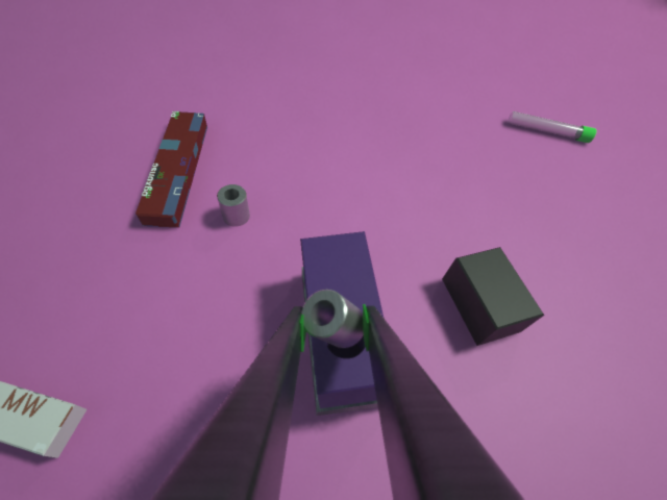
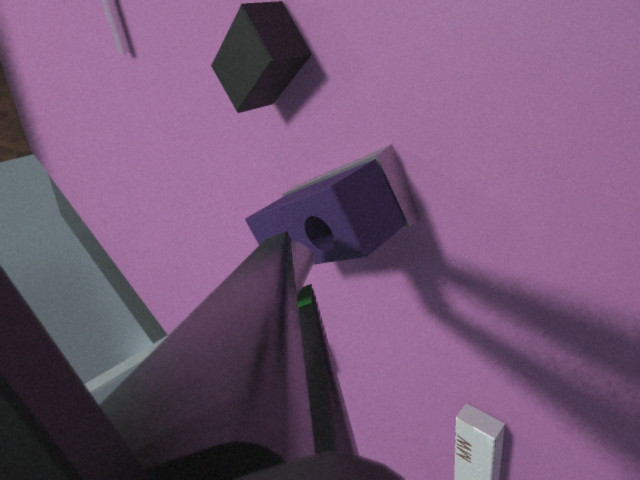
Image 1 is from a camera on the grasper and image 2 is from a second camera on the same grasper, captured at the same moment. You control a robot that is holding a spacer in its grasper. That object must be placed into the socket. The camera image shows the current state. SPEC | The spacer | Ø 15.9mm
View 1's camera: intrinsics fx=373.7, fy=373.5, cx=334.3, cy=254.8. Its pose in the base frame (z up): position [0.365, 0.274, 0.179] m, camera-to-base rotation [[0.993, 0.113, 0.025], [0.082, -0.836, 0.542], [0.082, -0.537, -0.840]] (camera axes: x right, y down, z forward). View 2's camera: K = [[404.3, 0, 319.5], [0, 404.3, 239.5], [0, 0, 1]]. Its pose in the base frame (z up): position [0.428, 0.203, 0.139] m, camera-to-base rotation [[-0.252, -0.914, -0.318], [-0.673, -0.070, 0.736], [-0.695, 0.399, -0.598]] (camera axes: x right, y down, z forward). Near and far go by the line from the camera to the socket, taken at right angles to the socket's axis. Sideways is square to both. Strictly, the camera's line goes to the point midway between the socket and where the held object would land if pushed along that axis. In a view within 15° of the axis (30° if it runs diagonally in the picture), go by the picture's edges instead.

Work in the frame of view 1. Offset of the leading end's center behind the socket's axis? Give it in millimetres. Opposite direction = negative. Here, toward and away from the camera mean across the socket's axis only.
-0.2
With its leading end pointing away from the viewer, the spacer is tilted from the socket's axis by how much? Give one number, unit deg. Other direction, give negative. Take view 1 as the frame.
9.9
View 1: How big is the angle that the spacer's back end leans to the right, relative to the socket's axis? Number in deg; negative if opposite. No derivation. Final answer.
-22.2
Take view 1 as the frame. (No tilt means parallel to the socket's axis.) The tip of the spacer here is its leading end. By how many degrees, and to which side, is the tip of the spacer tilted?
22.2° to the right
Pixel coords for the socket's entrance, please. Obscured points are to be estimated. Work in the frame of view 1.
(346, 338)
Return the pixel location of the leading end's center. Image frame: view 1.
(344, 325)
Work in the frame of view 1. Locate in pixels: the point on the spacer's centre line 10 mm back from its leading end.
(333, 319)
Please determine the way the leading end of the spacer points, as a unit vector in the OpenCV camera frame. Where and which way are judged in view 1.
[0.39, 0.37, 0.84]
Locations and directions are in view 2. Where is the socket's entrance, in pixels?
(319, 233)
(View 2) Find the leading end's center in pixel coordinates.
(296, 252)
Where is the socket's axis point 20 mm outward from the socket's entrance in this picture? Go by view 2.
(284, 258)
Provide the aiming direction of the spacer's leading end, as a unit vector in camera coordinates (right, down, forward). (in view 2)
[0.37, -0.77, 0.51]
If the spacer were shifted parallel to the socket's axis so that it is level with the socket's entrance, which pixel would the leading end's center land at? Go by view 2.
(319, 235)
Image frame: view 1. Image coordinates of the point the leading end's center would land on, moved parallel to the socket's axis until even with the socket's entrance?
(344, 338)
